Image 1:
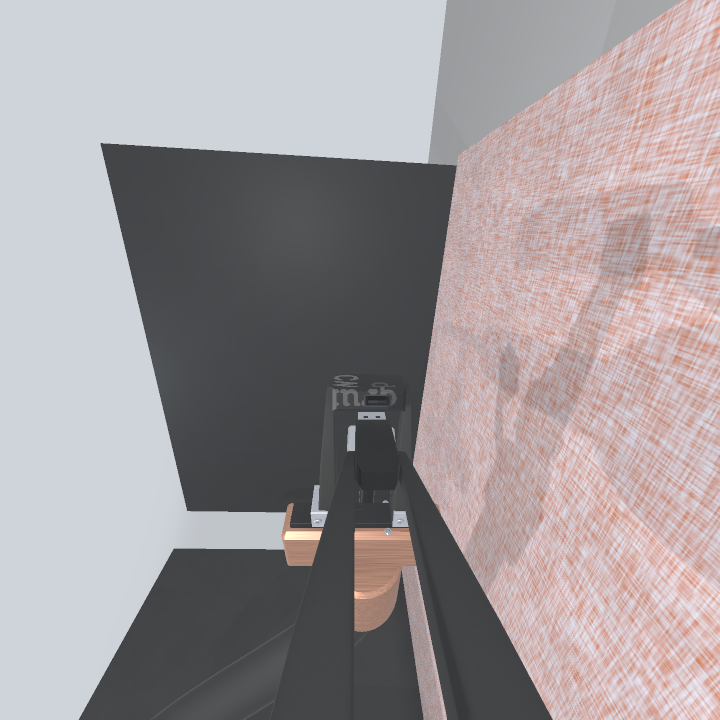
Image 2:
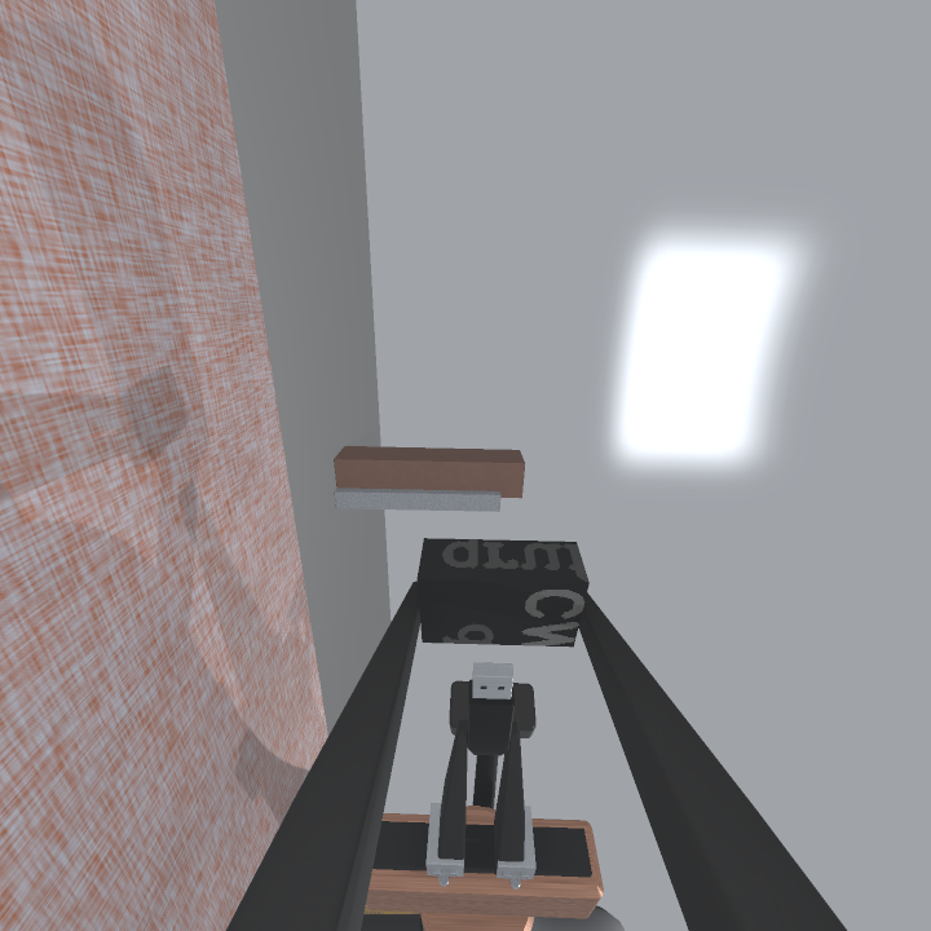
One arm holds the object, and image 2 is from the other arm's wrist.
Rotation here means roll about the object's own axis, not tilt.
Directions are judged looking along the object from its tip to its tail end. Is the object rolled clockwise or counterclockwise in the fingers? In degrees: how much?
0.0 deg
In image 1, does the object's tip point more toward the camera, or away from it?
away
